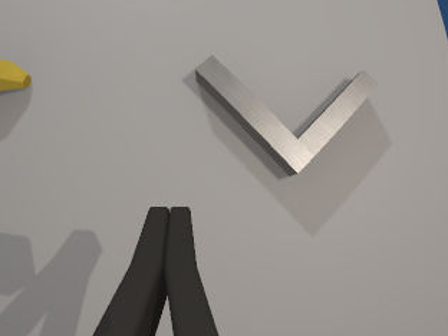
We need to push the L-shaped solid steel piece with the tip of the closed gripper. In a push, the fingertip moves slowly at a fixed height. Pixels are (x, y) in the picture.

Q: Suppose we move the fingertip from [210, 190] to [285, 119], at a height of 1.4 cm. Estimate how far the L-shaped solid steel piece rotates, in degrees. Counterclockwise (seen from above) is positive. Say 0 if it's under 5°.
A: 0
